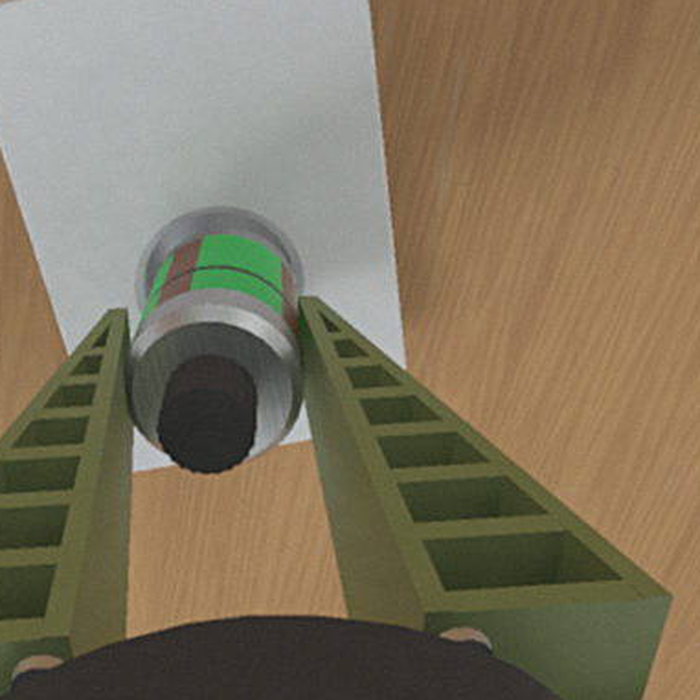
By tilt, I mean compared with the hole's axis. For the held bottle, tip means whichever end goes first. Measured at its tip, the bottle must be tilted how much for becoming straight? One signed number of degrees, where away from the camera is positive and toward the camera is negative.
-6°
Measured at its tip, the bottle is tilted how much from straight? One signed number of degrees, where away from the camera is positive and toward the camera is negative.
+6°
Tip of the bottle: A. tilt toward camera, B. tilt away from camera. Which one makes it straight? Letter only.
A
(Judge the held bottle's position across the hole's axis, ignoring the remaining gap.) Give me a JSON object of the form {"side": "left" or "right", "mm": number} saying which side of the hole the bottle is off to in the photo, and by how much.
{"side": "right", "mm": 1.3}
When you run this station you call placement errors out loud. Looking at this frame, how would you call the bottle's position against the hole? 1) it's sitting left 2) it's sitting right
2
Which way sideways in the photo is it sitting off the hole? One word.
right
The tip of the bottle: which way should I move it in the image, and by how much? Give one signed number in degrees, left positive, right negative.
5°
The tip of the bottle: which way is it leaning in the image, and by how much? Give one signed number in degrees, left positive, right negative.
-5°
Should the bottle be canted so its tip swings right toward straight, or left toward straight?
Left
